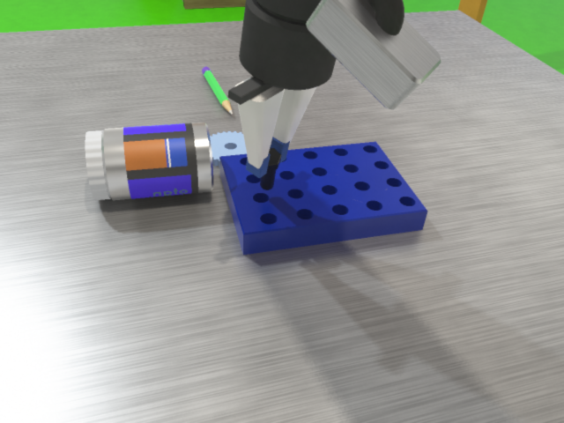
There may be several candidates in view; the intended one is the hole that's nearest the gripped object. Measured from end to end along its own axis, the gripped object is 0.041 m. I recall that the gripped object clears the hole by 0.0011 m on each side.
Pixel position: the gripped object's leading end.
(266, 184)
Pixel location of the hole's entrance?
(260, 197)
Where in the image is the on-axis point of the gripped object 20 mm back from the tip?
(268, 171)
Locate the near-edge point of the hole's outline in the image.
(260, 202)
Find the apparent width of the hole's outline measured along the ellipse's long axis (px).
16 px
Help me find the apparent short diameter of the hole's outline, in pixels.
10 px
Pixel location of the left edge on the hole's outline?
(252, 197)
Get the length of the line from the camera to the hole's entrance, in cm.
42.5 cm
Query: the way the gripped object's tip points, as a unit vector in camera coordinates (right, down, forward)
[-0.09, 0.44, 0.89]
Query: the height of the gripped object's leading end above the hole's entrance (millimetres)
10 mm
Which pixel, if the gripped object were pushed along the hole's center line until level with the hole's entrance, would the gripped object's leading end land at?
(266, 194)
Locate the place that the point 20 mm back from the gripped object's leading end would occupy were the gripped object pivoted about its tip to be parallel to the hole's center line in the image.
(267, 163)
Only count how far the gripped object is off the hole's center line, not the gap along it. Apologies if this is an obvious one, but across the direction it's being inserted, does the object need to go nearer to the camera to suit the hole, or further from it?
nearer
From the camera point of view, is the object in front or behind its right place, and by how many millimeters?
Behind, 4 mm
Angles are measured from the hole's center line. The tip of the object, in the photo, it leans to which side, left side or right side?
left
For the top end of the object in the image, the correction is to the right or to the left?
left
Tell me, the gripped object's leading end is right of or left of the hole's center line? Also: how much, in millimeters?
Right, 4 mm
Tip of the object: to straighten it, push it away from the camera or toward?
Toward
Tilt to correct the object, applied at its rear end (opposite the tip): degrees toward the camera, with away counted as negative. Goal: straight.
-25°
